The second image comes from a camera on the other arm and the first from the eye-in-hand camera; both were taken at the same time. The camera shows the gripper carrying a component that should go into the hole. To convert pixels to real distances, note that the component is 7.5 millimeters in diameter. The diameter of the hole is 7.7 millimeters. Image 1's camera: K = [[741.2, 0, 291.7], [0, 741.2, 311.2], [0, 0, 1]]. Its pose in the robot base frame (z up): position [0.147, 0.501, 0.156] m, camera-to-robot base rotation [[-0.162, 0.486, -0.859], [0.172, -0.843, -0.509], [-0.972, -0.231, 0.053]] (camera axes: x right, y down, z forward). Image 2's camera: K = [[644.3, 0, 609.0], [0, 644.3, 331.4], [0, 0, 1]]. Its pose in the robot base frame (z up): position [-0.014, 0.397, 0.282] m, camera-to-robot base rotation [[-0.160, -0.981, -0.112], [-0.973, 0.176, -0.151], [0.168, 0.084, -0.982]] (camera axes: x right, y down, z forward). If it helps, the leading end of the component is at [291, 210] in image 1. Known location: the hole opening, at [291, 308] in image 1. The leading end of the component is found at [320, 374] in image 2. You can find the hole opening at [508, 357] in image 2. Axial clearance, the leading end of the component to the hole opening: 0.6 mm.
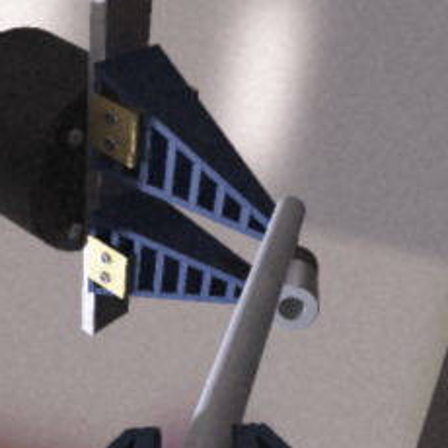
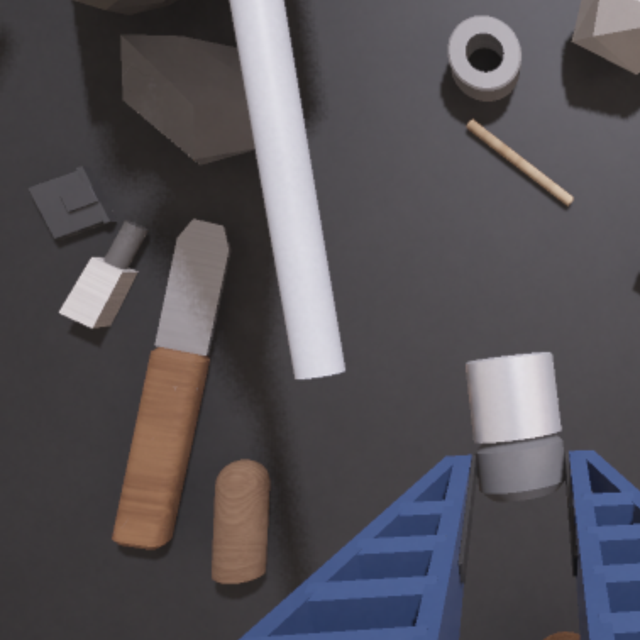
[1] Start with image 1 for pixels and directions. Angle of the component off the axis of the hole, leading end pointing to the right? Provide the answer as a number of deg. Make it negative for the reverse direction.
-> 7

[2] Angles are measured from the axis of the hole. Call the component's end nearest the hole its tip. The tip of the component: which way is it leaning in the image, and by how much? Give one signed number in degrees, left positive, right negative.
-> -7°

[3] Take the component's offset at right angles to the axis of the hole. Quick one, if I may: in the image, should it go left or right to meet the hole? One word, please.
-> right

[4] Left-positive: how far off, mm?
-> 1.2 mm

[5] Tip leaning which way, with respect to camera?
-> Away from the camera.

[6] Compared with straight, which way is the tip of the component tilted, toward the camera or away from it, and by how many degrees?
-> Away from the camera, 3°

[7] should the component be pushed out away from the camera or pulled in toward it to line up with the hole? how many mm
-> pushed out away from the camera, 30.6 mm

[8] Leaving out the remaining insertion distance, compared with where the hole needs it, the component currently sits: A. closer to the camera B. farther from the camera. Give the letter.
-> A
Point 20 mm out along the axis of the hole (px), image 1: [290, 353]
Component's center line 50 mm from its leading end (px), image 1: [254, 313]
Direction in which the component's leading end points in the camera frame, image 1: [0.14, -0.52, 0.84]
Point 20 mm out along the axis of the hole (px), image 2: [496, 246]
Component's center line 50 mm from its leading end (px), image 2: [267, 58]
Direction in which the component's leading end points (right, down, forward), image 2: [0.13, 0.99, 0.08]
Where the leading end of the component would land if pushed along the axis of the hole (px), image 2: [321, 378]
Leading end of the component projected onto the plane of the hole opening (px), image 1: [291, 208]
